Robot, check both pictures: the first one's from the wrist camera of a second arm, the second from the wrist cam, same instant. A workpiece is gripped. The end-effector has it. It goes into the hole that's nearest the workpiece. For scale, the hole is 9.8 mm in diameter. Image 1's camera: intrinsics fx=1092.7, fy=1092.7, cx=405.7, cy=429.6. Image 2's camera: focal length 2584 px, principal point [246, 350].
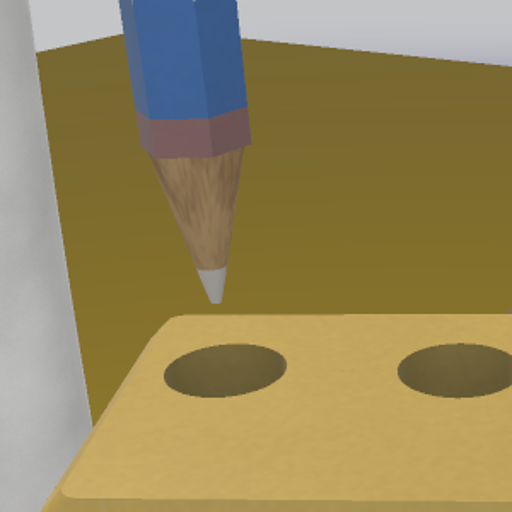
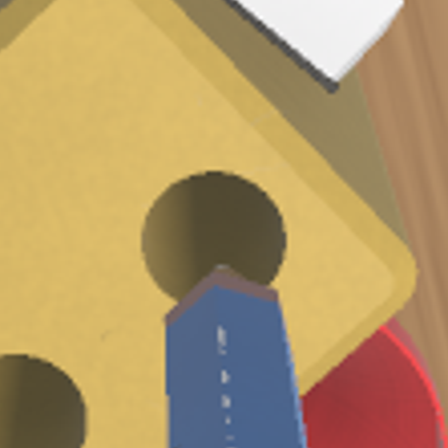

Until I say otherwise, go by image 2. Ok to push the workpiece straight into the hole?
Yes. It's lined up and straight, so push it straight in.
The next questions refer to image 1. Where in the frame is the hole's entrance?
[225, 369]
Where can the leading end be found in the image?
[216, 302]
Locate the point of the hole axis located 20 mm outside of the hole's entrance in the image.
[194, 115]
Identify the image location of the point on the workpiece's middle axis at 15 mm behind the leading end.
[190, 105]
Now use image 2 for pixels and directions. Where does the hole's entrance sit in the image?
[213, 242]
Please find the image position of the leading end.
[222, 270]
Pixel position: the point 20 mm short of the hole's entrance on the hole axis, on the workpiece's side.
[220, 343]
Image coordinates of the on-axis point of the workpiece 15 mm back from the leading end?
[229, 349]
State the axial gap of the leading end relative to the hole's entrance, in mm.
5.6
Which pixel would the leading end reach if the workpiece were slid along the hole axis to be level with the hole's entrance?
[220, 244]
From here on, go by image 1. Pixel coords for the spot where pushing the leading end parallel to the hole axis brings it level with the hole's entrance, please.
[224, 367]
